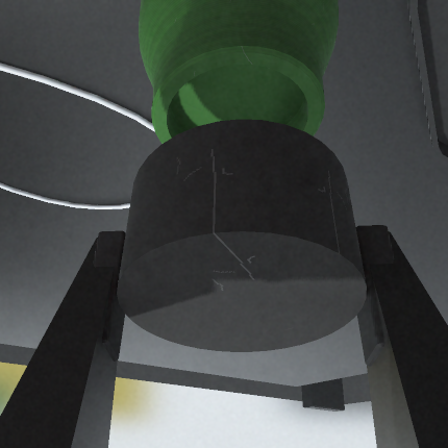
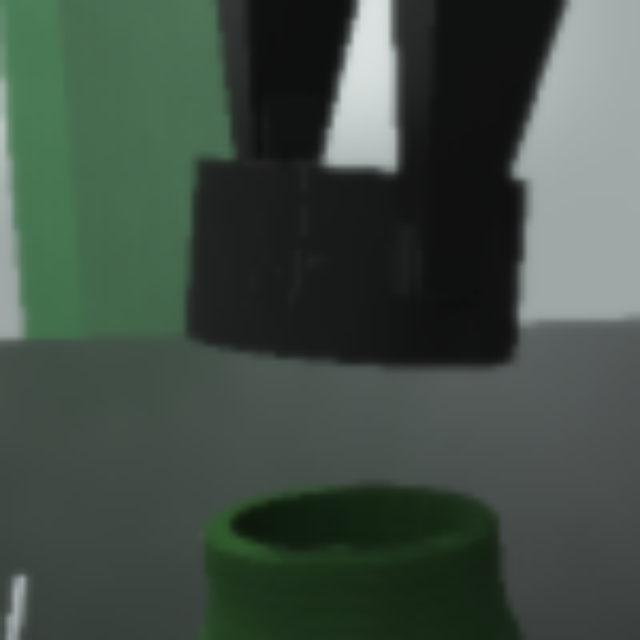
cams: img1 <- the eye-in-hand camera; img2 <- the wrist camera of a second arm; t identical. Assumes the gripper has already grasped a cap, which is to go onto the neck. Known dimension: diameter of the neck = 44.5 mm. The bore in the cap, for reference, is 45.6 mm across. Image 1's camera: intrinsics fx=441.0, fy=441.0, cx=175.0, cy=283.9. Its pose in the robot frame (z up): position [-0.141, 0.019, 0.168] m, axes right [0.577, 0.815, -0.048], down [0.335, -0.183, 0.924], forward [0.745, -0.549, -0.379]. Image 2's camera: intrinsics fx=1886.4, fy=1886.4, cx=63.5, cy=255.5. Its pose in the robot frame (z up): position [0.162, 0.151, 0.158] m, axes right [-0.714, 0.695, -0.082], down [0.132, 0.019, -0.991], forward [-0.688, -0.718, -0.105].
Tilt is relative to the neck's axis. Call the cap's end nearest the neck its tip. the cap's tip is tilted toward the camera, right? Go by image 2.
yes

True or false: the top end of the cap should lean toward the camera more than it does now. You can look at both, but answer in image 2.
True

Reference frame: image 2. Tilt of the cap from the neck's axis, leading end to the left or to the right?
left

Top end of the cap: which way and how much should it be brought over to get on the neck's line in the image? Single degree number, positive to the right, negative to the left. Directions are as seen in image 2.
-7.9°

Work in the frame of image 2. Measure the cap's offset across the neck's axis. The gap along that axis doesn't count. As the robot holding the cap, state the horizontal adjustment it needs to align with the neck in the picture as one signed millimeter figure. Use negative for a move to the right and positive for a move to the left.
+1.5 mm
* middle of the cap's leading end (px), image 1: (236, 205)
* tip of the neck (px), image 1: (236, 122)
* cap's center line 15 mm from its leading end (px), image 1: (236, 258)
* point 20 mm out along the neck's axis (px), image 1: (236, 187)
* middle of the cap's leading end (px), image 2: (347, 346)
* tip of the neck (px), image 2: (349, 518)
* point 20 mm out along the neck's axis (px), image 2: (340, 388)
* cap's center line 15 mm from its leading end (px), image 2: (354, 246)
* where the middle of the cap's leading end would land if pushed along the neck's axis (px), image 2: (358, 516)
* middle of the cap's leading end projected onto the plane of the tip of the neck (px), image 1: (235, 118)

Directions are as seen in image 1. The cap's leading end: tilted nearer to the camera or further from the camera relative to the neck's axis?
further

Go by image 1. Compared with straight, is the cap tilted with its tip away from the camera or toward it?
It's tilted with its tip away from the camera.
